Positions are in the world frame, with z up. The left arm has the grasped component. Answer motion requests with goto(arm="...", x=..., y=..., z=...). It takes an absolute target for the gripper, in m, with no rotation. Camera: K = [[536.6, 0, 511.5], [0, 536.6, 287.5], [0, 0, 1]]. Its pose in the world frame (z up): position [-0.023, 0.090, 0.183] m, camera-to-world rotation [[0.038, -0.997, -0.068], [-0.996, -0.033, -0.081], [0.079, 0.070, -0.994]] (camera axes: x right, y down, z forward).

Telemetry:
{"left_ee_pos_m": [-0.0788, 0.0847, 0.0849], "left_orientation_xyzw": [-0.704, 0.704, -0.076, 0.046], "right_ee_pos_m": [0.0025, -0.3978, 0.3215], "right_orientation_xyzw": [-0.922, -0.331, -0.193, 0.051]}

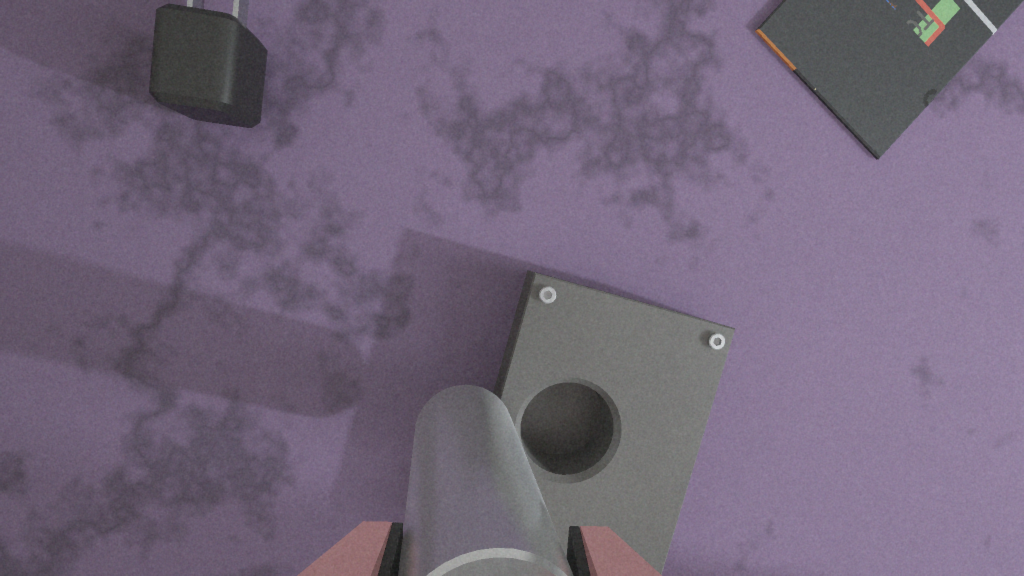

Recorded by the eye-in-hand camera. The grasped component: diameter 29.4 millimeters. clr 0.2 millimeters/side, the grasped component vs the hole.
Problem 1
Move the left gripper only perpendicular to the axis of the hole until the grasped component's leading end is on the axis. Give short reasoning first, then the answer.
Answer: Now at [-0.0788, 0.0847, 0.0849]
Move by [-0.0003, -0.0324, 0.0000]
x: -0.0788 - 0.0003 = -0.0791
y: 0.0847 - 0.0324 = 0.0523
z: 0.0849 + 0.0000 = 0.0849
Answer: goto(arm="left", x=-0.0791, y=0.0523, z=0.0849)
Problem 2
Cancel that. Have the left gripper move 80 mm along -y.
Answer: goto(arm="left", x=-0.0788, y=0.0047, z=0.0849)
